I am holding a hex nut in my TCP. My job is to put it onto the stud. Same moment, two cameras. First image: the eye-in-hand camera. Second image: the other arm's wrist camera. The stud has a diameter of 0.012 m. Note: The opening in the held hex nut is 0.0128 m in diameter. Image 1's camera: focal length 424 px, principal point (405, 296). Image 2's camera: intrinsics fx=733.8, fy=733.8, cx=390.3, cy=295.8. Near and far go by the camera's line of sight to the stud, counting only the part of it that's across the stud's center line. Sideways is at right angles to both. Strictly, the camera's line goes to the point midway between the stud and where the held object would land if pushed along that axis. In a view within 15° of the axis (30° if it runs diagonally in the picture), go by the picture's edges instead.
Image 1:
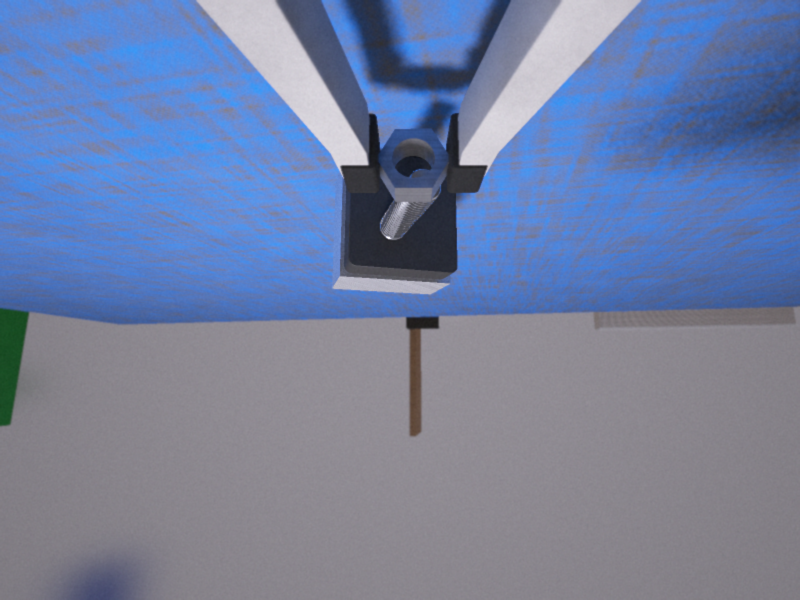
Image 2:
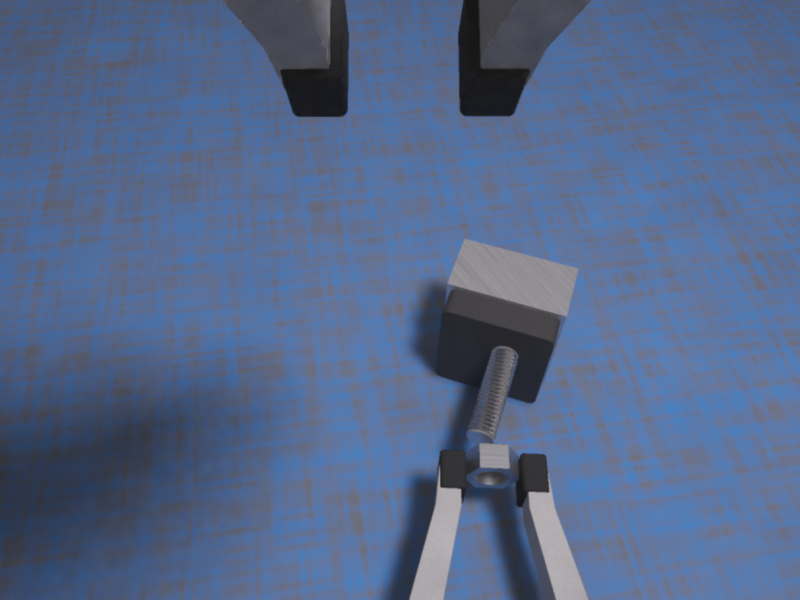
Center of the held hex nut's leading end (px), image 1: (413, 174)
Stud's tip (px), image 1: (425, 184)
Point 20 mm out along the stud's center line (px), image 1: (447, 155)
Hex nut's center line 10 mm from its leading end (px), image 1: (413, 158)
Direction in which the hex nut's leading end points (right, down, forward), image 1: [0.00, 0.19, 0.98]
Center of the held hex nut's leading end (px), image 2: (490, 453)
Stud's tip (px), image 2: (479, 438)
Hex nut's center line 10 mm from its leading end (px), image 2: (491, 477)
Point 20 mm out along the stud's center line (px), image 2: (466, 483)
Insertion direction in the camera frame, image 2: [0.33, -0.75, 0.58]
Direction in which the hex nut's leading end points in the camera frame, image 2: [0.04, -0.80, 0.60]
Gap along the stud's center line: 4.6 mm
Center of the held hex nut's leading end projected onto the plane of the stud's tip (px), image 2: (493, 444)
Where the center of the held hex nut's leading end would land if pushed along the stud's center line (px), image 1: (408, 180)

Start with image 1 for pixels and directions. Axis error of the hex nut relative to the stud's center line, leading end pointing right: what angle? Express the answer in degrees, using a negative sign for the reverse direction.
+14.2

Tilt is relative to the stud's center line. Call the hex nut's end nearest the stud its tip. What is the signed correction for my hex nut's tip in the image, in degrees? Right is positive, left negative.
-14.2°

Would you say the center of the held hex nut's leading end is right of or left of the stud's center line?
Left

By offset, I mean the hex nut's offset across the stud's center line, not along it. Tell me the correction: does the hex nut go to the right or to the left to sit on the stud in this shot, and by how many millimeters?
To the right, 5.2 millimeters
